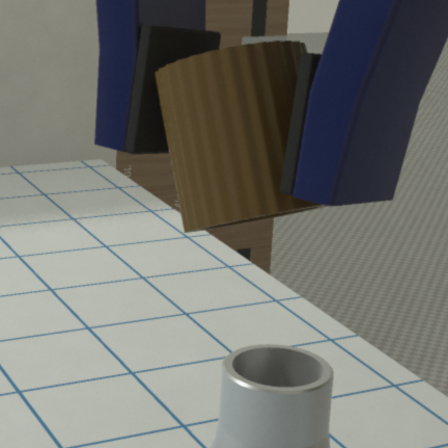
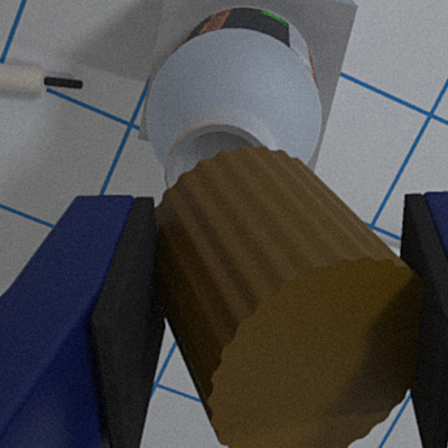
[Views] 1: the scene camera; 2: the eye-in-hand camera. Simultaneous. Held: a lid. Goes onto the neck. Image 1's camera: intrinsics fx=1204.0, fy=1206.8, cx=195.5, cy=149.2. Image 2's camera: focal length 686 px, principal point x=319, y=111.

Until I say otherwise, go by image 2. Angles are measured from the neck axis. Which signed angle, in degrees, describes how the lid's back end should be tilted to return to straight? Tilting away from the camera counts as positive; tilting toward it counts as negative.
-3°

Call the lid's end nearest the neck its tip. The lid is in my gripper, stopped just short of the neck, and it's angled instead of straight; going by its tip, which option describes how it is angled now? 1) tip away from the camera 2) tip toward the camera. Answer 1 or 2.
2

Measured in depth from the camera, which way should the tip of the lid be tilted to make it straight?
Away from the camera

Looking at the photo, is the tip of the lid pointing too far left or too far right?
It's pointing too far left.

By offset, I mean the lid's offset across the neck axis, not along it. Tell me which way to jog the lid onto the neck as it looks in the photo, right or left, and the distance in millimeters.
Left, 4.6 millimeters

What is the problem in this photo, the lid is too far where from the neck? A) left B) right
B

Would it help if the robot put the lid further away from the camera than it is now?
Yes

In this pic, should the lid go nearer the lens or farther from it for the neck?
Farther
